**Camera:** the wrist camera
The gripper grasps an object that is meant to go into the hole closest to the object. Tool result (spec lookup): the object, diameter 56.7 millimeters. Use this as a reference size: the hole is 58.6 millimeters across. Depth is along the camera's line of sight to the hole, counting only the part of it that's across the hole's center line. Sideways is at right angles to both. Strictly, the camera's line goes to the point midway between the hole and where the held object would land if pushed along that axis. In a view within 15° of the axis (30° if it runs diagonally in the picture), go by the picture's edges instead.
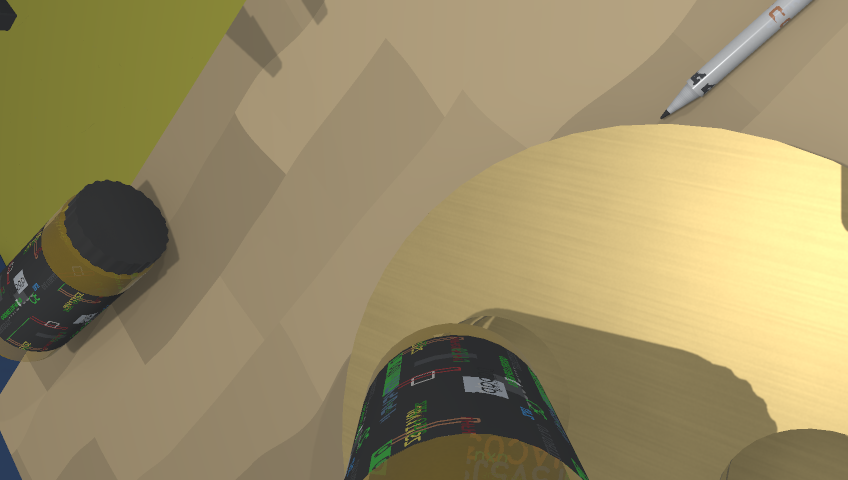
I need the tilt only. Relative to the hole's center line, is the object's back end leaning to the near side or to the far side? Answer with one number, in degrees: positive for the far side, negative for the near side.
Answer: -27
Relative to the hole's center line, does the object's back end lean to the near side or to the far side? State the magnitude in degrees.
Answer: 27 degrees to the near side
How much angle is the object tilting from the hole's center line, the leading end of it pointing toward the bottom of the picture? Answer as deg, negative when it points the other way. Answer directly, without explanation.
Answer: -20
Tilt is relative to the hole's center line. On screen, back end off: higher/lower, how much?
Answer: Lower, 20°
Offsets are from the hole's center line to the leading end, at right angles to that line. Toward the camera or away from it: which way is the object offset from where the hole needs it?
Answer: Toward
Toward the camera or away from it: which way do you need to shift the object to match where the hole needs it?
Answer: Away
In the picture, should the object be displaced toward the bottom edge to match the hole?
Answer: Yes
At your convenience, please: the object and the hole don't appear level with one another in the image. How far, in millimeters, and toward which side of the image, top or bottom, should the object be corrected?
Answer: Toward the bottom, 2 mm
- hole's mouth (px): [492, 397]
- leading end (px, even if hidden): [453, 408]
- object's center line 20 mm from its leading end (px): [456, 432]
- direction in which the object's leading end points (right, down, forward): [0.00, -0.12, 0.99]
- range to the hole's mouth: 26.1 cm
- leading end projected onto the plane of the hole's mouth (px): [498, 388]
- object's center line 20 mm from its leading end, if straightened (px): [419, 423]
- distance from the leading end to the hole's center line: 4 mm
